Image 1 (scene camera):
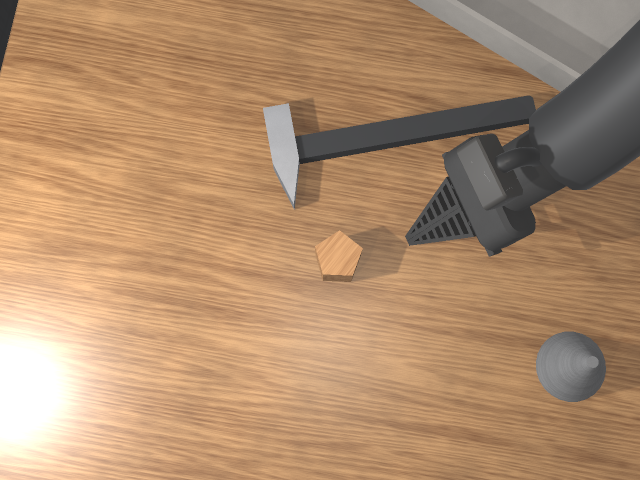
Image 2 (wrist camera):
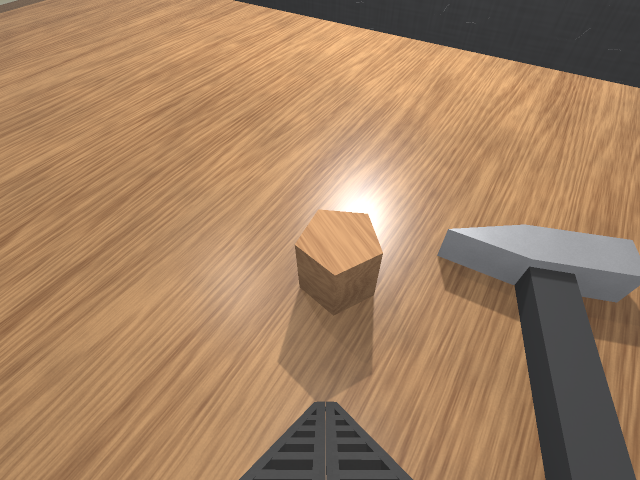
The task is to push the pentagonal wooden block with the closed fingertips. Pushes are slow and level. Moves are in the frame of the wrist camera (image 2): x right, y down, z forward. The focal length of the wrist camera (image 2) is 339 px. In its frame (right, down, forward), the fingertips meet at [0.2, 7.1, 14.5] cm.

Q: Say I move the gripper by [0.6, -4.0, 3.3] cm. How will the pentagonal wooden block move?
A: It slides along with almost no turn.
